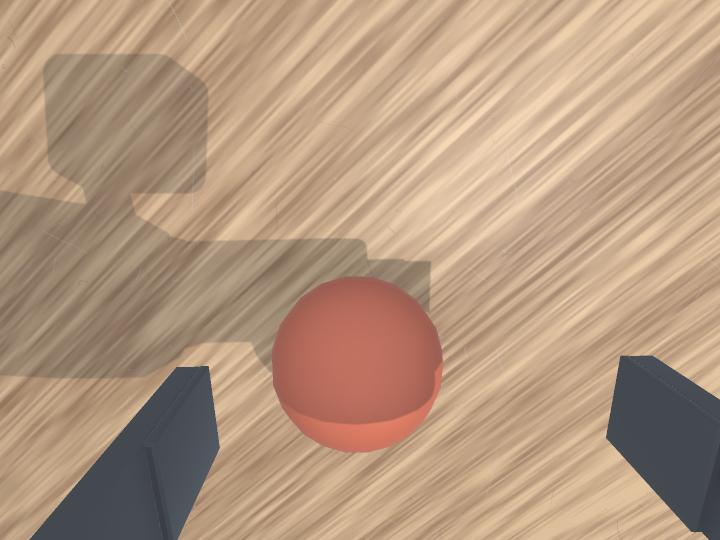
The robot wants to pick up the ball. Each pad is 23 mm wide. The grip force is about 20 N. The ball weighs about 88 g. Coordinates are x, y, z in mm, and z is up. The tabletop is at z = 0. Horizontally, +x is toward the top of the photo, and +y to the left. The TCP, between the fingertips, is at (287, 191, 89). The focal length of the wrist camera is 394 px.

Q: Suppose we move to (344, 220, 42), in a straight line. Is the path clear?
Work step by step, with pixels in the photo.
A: Path of the gripper's tip: (414, 402) to (305, 156)
Height above the table: 89 mm to 42 mm
Nothing is in the way.
Answer: Yes

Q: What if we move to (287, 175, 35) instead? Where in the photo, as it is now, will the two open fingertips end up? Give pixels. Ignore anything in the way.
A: (307, 318) and (561, 312)

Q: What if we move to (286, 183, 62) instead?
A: (272, 355) and (581, 347)

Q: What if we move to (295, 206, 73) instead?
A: (175, 343) and (524, 335)

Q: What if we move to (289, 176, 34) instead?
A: (303, 310) and (557, 305)

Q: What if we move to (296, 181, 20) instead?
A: (296, 281) and (532, 276)

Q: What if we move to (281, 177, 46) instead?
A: (297, 345) and (569, 338)

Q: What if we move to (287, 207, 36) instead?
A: (220, 319) and (478, 313)
